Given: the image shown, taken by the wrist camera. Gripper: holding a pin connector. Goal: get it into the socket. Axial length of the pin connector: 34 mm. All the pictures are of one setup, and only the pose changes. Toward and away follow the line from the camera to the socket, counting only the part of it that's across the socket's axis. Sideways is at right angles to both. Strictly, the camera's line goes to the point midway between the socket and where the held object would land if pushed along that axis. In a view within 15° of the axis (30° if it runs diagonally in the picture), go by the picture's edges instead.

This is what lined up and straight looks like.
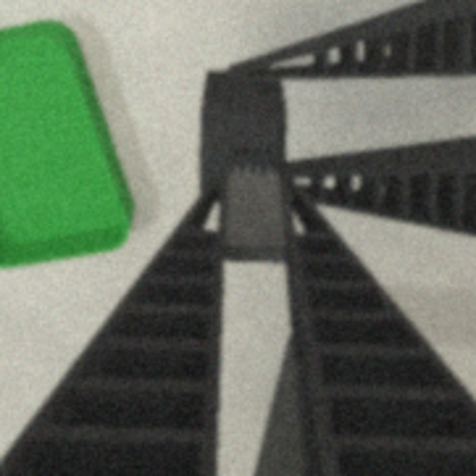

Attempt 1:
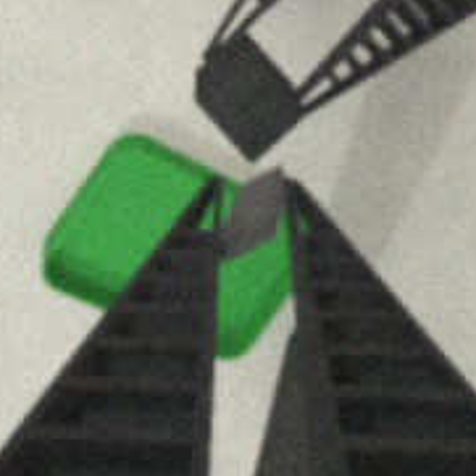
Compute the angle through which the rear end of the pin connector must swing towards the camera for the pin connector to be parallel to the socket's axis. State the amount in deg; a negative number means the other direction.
-5
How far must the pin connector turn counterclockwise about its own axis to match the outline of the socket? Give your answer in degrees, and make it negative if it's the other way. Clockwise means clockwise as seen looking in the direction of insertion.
11
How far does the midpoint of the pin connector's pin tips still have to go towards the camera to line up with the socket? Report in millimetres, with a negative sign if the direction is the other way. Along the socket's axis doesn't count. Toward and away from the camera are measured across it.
7.0
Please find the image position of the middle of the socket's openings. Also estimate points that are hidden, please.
(253, 99)

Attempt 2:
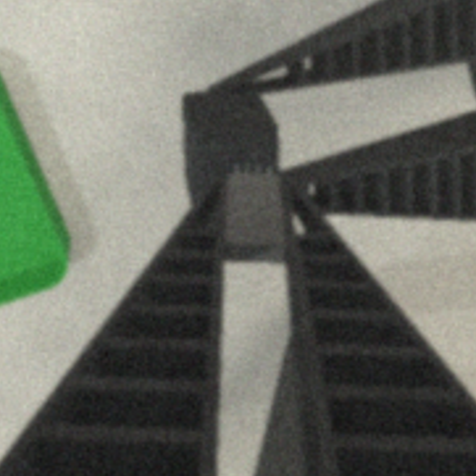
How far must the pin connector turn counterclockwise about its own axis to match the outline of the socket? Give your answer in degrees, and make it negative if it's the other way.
4
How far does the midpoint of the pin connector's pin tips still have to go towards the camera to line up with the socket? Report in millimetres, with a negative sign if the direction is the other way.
-3.5
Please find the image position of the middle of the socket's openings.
(247, 172)

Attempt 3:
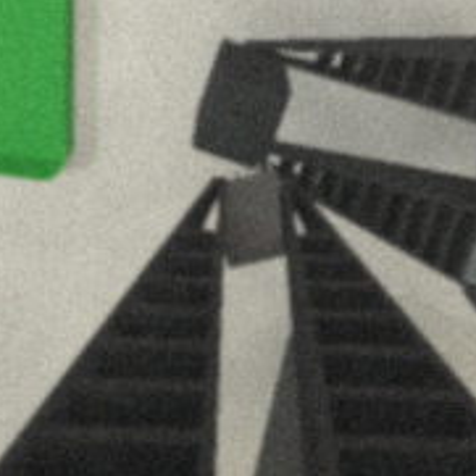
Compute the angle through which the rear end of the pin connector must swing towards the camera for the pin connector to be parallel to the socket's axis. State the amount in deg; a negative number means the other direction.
0
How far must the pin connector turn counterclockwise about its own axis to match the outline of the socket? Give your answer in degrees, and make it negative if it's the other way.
-33
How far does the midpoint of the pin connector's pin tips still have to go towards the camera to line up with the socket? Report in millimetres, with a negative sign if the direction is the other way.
0.1
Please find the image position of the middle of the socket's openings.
(251, 118)

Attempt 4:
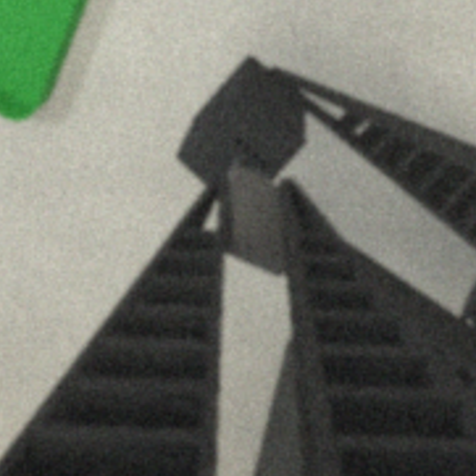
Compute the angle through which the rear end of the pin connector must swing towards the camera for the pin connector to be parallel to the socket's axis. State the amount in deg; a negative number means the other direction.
3
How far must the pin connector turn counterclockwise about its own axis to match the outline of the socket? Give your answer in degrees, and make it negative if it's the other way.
-15
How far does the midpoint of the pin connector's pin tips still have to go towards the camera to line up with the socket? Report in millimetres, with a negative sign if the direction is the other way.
1.8
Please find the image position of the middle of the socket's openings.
(251, 153)

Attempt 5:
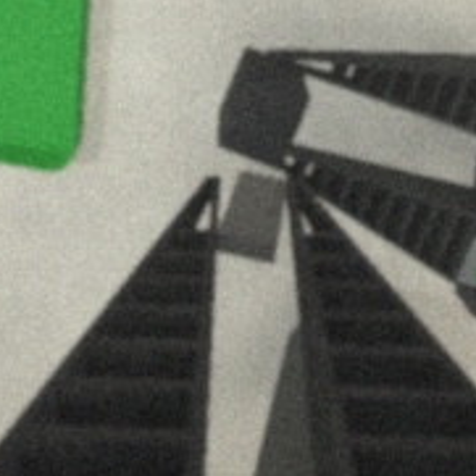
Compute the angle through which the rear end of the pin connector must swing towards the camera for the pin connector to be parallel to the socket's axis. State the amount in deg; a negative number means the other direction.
-3
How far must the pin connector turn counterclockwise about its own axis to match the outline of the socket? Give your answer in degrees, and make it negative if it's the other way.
-15
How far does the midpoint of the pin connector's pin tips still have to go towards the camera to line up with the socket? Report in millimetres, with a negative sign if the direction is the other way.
-7.7
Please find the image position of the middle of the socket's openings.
(272, 121)

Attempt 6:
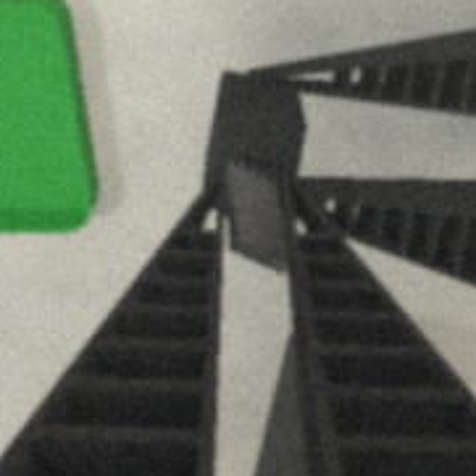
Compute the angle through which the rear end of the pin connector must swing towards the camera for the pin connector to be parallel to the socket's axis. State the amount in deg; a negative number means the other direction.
1
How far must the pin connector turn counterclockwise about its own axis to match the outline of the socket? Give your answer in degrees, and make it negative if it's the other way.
16
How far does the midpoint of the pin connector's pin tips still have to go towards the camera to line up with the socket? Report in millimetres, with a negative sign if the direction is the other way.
0.5
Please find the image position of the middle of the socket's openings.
(264, 163)

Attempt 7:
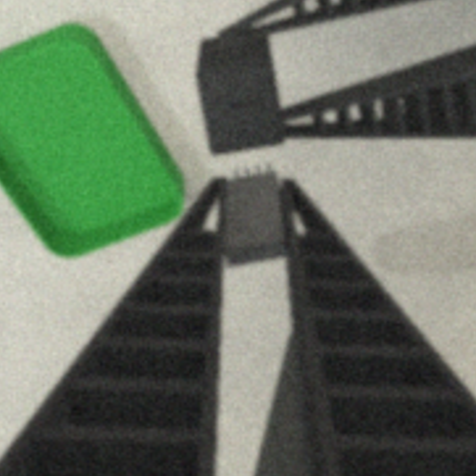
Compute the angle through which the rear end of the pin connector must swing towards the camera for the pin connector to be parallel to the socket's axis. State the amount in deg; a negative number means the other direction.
-3
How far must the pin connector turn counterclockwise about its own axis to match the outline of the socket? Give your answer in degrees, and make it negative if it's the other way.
-1
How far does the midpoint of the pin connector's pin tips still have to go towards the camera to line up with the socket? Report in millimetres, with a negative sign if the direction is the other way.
3.5
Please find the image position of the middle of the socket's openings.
(247, 103)
